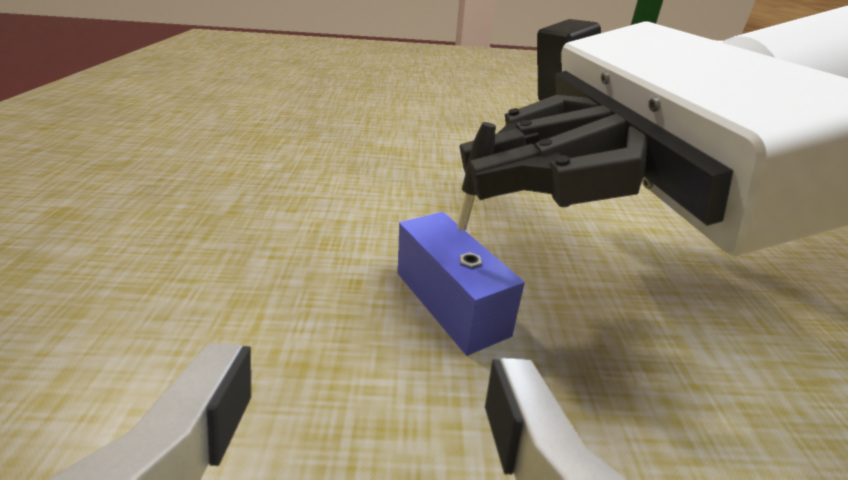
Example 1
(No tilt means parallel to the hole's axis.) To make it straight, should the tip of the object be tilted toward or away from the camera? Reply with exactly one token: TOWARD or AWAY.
AWAY

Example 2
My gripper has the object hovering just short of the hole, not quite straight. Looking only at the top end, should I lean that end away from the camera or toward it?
Toward the camera.

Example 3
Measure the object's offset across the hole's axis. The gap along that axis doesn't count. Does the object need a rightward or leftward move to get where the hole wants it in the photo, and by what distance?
Rightward, 5.6 mm

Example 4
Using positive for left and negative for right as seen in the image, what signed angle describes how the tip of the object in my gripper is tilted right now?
7°
